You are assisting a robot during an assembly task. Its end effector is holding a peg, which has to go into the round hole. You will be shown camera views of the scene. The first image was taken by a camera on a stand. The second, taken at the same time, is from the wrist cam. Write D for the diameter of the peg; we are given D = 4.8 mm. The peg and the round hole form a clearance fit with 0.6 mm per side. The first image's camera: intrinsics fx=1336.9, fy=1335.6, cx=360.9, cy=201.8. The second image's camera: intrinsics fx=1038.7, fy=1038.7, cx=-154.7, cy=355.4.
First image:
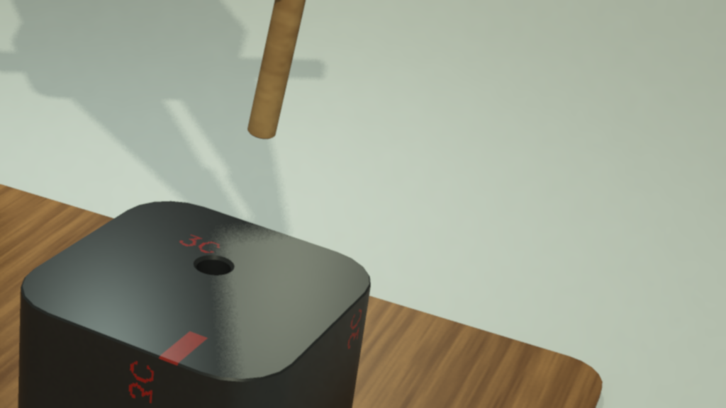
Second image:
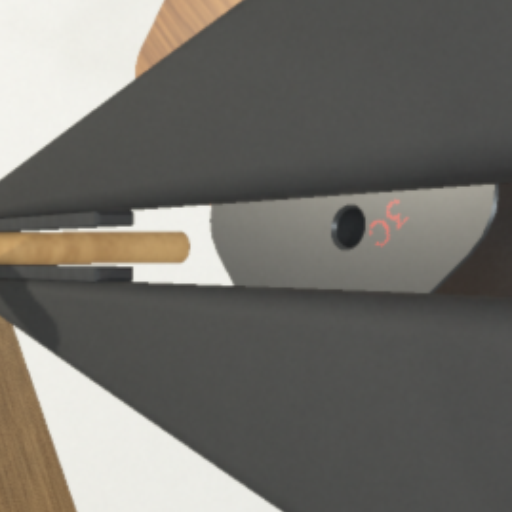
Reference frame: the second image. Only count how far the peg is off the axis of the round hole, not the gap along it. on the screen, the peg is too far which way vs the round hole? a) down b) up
a
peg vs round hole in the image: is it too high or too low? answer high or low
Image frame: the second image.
low
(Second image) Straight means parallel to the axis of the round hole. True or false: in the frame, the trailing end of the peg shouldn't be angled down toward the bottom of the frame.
True
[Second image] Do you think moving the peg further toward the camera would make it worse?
No
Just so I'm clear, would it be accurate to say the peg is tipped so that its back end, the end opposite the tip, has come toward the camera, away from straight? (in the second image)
No
